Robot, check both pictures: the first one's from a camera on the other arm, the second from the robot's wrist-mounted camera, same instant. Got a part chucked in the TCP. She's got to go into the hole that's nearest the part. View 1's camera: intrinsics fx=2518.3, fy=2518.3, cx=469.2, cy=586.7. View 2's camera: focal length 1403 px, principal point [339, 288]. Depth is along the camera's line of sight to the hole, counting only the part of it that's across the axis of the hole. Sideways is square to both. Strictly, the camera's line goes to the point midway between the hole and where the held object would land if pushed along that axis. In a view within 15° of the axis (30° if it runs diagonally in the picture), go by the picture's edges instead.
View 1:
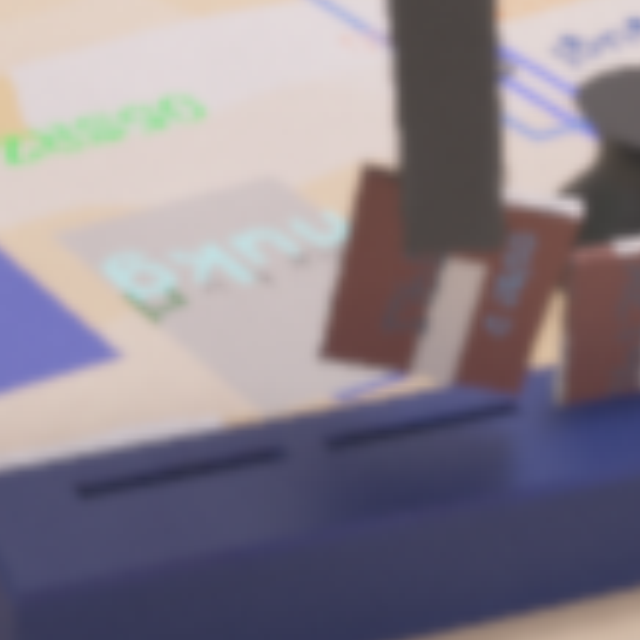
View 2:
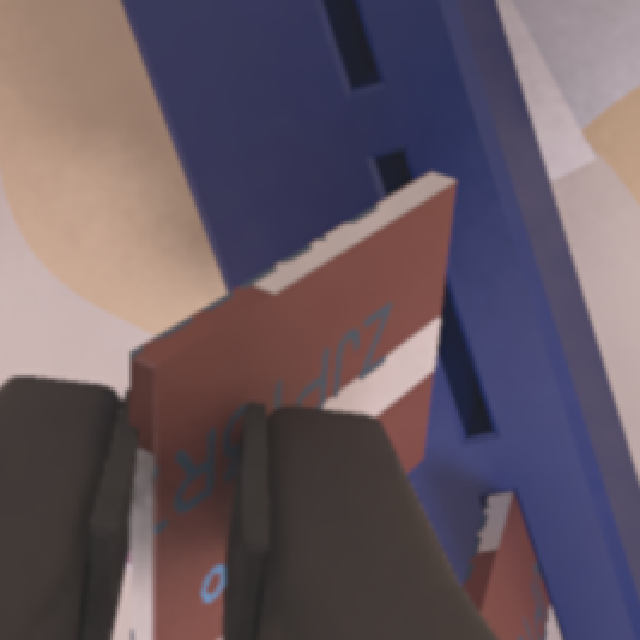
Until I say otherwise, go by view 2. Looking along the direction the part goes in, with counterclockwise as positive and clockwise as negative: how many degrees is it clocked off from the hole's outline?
-27°
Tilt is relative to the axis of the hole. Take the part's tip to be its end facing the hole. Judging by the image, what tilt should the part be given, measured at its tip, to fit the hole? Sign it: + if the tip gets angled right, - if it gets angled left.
-17°
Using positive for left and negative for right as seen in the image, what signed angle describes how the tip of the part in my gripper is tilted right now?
-17°
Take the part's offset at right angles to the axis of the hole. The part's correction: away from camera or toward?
Away from the camera.
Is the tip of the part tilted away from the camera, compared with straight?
No
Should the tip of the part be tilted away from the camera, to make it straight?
Yes
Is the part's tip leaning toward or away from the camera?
It's leaning toward the camera.
